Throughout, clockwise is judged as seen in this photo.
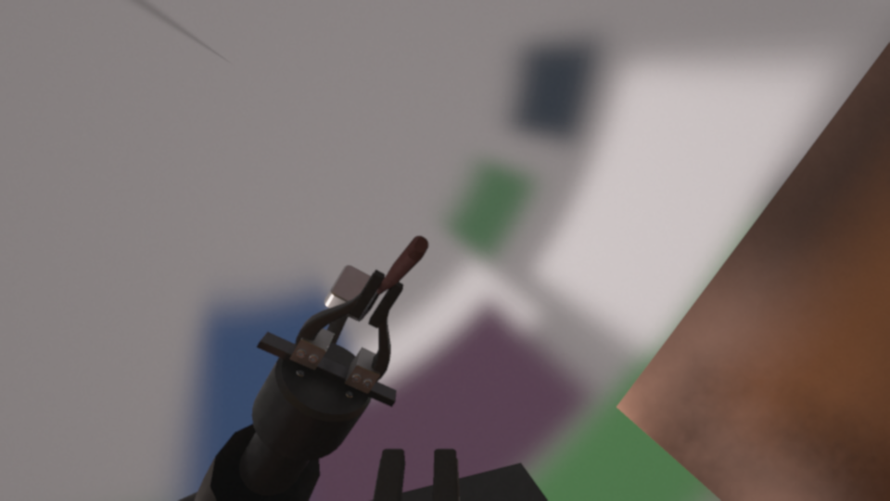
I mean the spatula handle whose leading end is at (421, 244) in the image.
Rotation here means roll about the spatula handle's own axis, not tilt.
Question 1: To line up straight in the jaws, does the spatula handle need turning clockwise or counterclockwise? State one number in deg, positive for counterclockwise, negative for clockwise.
4
